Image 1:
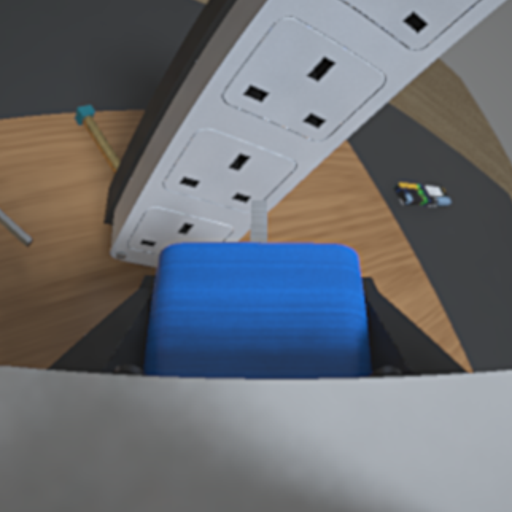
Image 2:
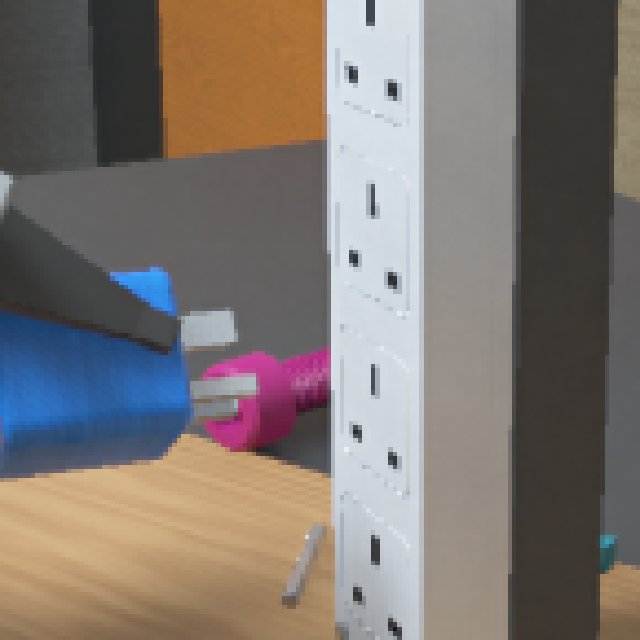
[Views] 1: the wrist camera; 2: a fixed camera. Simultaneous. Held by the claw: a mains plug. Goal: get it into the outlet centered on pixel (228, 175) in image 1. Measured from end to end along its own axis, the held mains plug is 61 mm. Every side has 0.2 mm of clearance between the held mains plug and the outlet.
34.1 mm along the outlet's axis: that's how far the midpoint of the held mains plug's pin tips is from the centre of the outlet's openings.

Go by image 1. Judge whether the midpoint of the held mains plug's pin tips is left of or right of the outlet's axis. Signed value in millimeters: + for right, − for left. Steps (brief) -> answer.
Tip at (258, 226), outlet at (228, 175)
Gap along the axis ≈ 34.1 mm
Pushed straight in, it lands at (249, 141)
Its miss has a component of 23.7 px right
Scale that way ≈ 2.92 px/mm
Offset = 23.7 / 2.92 = 8.1 mm
Answer: 8.1
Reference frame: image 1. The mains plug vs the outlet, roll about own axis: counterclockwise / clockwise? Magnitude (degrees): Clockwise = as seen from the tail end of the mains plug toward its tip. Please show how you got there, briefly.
Across its tip, its midline runs from (208, 225) to (309, 226)
Matched to the outlet, that would run from (214, 208) to (299, 242)
So it's rolled about 32° counterclockwise
Answer: Counterclockwise, 32°
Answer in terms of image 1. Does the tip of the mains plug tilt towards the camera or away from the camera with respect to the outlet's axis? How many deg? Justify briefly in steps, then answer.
If it were straight, the mains plug would be seen about 56° from end-on
It's seen about 53° from end-on
Its tail end leans 56 - 53 = 3° towards the camera, so its tip points away from the camera
Answer: Away, 3°
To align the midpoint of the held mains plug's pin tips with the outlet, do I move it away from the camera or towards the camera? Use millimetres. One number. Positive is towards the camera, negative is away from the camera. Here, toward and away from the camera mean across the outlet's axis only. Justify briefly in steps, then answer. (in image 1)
Image 1: tip at (258, 226), outlet at (228, 175)
Image 2: tip at (238, 358), outlet at (374, 409)
Let g be the gap along the axis, d the offset away from image 1's camera, and s the offset to the right in image 1
s ≈ 8.1 mm
In image 1 it looks 14.8 mm out along the axis: 0.75 g + 0.66 d - 0.02 s = 14.8
In image 2 it looks -17.4 mm across the axis (down is positive): 0.98 d - 0.21 s = -17.4
Solving: g = 34.0 mm, d = -16.0 mm
Answer: -16.0
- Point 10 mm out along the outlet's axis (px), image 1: (230, 196)
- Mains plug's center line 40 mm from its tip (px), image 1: (257, 364)
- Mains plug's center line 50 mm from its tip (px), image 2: (30, 383)
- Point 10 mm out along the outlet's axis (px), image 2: (336, 415)
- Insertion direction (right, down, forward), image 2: [0.94, -0.15, 0.31]
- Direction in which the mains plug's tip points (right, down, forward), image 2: [0.97, -0.12, 0.21]
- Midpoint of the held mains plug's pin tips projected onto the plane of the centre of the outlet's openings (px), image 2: (369, 337)
